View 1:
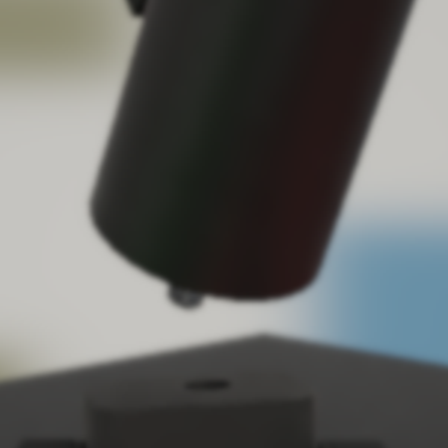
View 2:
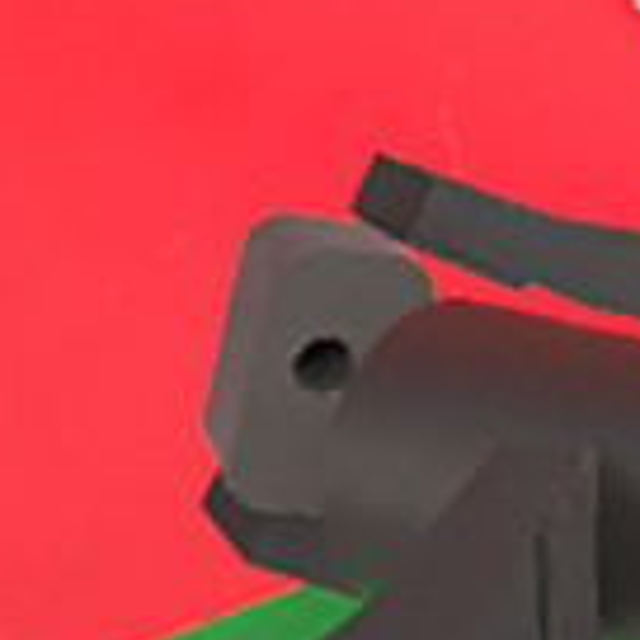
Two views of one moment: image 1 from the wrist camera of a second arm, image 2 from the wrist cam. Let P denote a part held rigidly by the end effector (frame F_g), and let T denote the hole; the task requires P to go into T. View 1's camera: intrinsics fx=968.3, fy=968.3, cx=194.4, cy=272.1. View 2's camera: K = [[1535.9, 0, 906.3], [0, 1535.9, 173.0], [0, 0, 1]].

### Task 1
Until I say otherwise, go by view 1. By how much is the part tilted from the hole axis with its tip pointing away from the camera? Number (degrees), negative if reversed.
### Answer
28
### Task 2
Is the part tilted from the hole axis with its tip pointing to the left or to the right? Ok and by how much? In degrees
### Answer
16° left
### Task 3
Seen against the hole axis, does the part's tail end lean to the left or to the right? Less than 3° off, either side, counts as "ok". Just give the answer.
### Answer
right
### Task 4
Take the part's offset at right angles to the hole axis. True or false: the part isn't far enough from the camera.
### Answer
True
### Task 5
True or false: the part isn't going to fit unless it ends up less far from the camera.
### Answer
False
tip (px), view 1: [184, 298]
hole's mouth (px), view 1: [207, 384]
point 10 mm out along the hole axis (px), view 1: [206, 318]
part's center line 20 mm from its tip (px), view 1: [221, 182]
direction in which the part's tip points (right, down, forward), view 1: [-0.26, 0.80, 0.54]
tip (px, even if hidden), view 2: [353, 430]
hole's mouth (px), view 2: [324, 366]
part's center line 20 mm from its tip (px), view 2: [493, 461]
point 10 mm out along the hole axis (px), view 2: [344, 391]
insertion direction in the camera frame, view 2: [-0.54, -0.18, 0.83]
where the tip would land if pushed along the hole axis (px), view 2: [326, 395]
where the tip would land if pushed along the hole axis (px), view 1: [186, 387]
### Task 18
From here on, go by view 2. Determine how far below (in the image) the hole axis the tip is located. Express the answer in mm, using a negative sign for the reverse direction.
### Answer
3.7
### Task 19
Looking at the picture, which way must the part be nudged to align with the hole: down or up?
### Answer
Up
